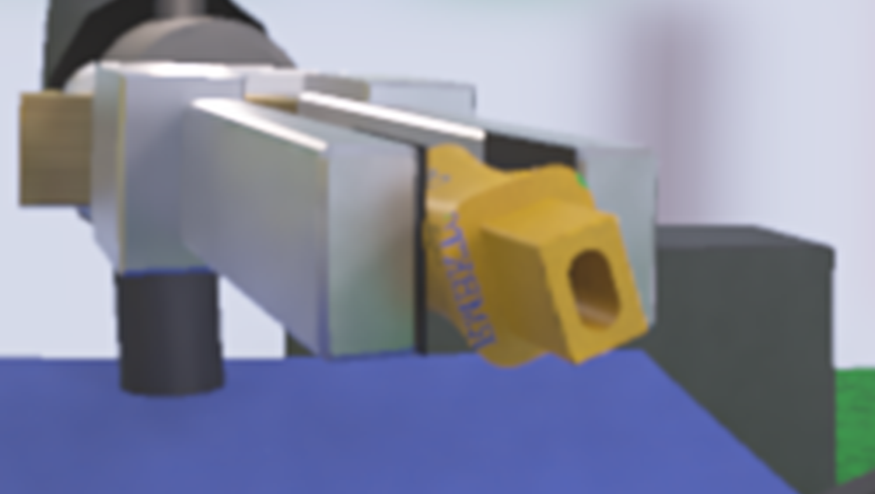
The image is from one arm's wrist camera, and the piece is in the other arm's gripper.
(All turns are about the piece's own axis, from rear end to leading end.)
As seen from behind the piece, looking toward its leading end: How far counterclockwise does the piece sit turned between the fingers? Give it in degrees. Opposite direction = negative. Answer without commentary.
-18.8
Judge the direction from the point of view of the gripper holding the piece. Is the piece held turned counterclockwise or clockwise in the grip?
clockwise
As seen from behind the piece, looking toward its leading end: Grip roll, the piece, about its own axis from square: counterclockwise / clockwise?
clockwise
